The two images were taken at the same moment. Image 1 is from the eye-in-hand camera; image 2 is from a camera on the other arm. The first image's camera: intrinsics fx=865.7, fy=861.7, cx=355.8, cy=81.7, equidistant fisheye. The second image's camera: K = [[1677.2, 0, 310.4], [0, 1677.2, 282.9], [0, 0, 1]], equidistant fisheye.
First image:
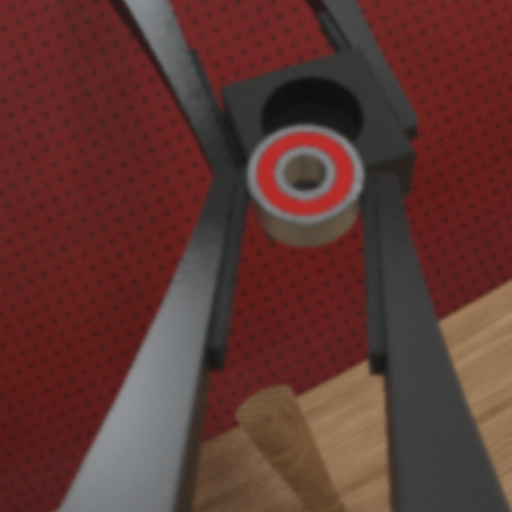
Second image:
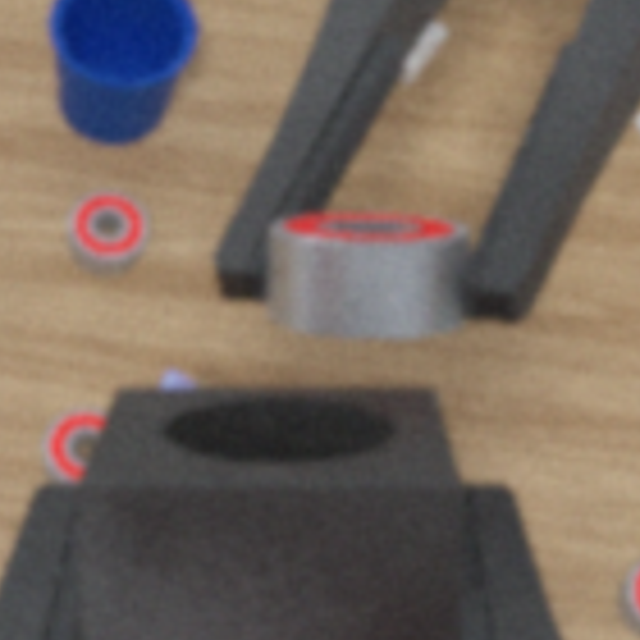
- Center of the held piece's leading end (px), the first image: (306, 197)
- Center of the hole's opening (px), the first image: (311, 117)
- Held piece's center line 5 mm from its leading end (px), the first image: (305, 182)
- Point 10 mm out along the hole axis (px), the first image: (311, 84)
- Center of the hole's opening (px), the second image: (279, 428)
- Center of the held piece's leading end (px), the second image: (368, 317)
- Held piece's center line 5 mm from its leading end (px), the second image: (369, 262)
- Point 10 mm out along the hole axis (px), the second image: (278, 307)
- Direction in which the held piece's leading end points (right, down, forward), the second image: [-0.01, 0.98, 0.18]
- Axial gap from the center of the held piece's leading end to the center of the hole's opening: 0.0052 m
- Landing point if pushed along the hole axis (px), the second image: (368, 372)
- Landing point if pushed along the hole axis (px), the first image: (306, 211)

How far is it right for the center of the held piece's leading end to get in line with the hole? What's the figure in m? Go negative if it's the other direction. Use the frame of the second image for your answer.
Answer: -0.0076

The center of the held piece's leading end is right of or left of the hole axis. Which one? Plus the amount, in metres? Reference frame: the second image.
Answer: 0.0076 m right

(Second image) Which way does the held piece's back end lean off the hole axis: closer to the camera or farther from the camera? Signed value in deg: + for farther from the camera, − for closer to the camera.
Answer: +1.0

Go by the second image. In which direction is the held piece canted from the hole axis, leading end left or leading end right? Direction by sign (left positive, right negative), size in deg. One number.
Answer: +0.7

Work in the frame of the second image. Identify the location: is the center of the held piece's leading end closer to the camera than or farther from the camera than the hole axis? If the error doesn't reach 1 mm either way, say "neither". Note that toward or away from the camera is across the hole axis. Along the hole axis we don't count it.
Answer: Farther

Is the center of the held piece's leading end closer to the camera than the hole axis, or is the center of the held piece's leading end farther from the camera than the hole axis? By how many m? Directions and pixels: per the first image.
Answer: 0.0197 m closer

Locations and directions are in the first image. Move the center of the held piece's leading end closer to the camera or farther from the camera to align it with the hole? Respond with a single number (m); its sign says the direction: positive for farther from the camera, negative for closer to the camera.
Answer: +0.0197
